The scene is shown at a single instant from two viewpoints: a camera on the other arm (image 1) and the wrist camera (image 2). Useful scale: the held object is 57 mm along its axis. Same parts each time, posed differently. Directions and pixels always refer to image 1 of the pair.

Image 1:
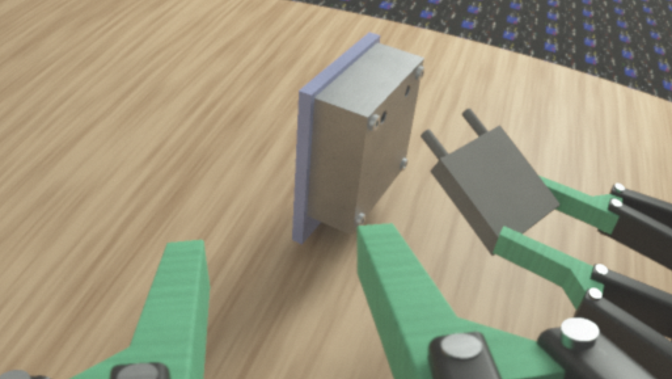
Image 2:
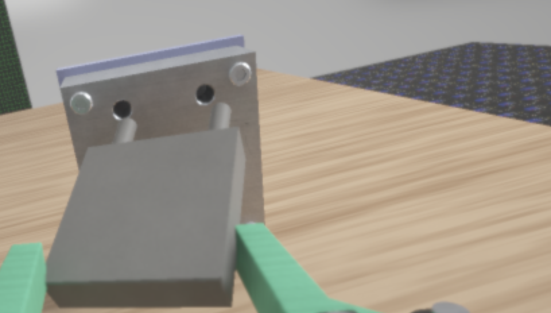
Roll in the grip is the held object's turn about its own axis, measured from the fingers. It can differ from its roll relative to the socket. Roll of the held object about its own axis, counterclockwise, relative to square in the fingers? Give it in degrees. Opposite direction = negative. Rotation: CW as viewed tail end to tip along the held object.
17
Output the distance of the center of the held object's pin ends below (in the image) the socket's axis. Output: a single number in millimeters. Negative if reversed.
-0.2
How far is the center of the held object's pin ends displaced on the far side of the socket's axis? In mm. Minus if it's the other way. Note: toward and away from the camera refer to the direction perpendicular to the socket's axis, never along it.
-0.1
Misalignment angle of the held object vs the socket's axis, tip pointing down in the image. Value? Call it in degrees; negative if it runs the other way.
-31
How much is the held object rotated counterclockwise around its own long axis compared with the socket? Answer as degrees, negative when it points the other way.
8
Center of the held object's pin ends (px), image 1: [445, 121]

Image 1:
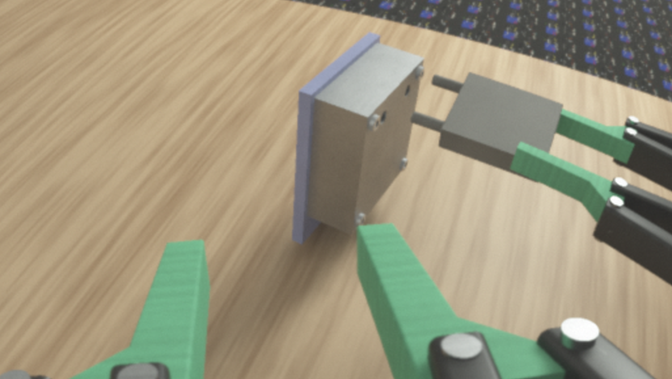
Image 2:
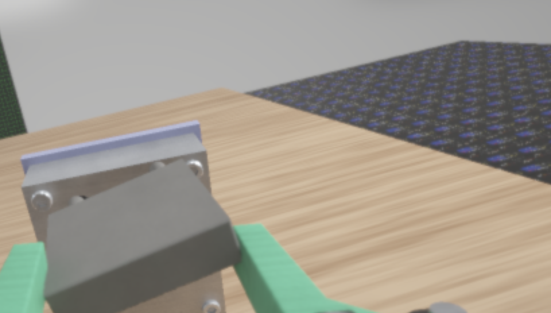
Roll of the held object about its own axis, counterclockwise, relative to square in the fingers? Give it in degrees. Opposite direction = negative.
17
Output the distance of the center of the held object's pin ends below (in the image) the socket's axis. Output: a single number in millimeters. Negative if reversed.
-6.3
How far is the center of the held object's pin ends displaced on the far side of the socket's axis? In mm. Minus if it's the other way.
-4.6
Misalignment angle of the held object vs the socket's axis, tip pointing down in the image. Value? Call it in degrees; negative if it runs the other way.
2
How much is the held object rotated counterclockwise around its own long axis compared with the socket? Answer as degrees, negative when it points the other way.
11
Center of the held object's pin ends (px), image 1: [422, 97]

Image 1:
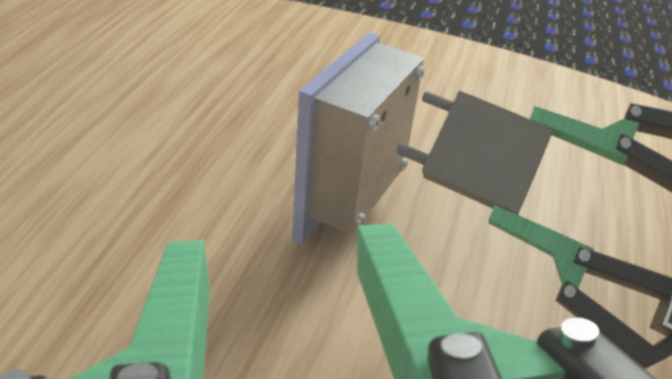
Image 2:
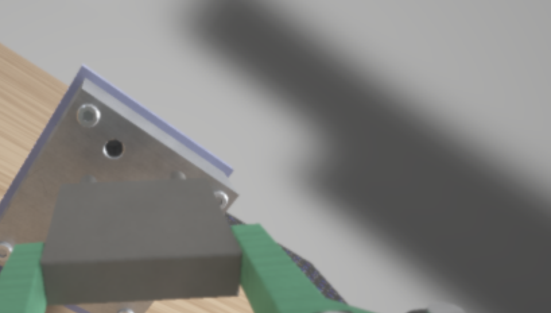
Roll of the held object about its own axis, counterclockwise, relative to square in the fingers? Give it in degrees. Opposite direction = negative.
-2
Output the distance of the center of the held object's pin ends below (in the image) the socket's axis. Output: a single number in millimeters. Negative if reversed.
5.1
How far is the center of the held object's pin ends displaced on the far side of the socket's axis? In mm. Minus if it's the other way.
-2.5
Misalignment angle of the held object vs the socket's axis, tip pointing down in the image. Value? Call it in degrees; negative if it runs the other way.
-1
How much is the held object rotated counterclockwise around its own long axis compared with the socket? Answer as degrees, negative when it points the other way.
36
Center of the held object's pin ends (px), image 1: [411, 121]
